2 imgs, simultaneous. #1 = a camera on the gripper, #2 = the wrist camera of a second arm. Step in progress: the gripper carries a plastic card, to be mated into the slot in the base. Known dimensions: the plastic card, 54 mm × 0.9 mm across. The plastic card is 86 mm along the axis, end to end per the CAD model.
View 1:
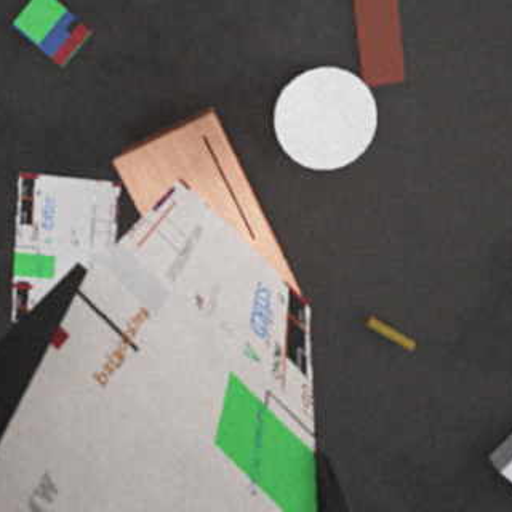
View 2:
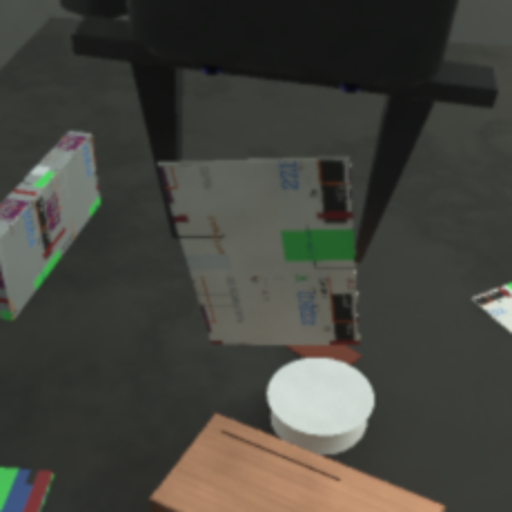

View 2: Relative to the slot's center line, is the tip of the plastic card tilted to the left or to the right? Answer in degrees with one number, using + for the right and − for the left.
7.8
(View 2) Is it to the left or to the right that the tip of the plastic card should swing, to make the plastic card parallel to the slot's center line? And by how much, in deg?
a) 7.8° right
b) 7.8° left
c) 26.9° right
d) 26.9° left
b
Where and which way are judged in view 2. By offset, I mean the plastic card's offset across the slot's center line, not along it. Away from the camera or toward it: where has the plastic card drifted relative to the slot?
Away from it
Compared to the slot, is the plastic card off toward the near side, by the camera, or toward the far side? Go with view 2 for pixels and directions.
Toward the far side, 1 mm.
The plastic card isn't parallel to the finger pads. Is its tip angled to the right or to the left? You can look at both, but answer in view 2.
Right
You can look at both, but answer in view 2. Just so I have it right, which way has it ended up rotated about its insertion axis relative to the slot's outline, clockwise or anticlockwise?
Anticlockwise
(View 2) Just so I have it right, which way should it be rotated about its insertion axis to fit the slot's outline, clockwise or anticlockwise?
Clockwise
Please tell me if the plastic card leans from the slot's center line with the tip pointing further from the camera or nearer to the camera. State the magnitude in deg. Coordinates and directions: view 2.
11.7° further
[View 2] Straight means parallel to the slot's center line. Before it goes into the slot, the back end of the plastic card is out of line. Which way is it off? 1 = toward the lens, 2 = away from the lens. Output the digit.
1
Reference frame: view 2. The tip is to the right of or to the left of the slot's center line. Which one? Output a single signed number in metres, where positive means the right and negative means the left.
0.000
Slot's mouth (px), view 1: (229, 188)
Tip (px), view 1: (243, 241)
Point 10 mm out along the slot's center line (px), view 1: (230, 195)
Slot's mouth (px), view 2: (279, 454)
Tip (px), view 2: (284, 343)
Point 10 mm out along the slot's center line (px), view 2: (279, 438)
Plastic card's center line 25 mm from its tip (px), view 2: (276, 300)
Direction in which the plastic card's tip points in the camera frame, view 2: [0.11, 0.65, 0.75]
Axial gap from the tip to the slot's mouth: 0.060 m
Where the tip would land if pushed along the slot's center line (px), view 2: (278, 452)
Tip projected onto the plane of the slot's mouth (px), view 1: (231, 186)
